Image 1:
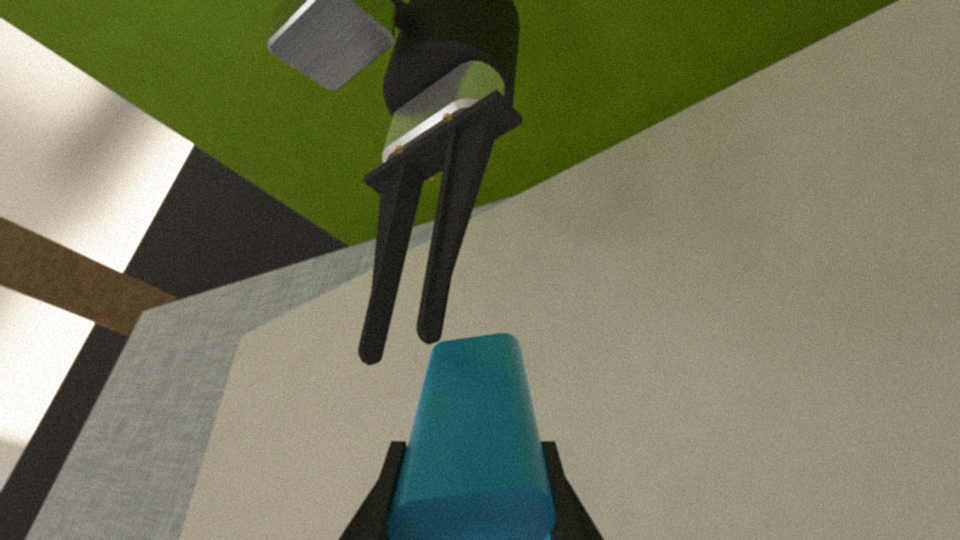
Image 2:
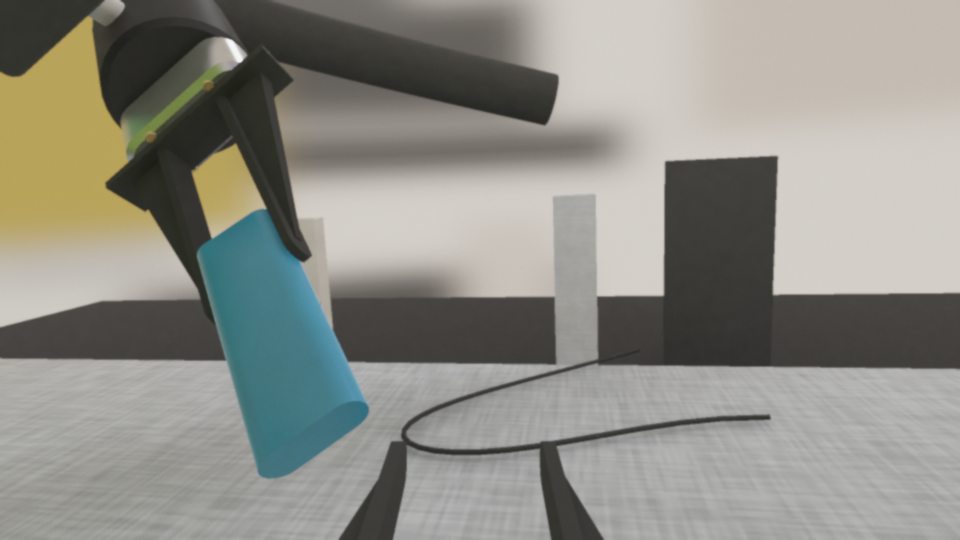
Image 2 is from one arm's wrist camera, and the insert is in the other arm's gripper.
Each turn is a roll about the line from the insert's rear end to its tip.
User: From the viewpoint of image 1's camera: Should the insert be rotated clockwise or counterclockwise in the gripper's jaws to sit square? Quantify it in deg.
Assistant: Clockwise, 9 degrees
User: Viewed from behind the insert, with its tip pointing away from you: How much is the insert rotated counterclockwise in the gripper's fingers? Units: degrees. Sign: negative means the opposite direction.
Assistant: 9
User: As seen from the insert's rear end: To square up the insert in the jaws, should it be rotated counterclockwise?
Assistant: No
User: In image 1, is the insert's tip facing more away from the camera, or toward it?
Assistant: Away
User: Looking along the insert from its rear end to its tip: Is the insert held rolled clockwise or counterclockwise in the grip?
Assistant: Counterclockwise
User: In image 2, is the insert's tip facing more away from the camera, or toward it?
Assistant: Toward
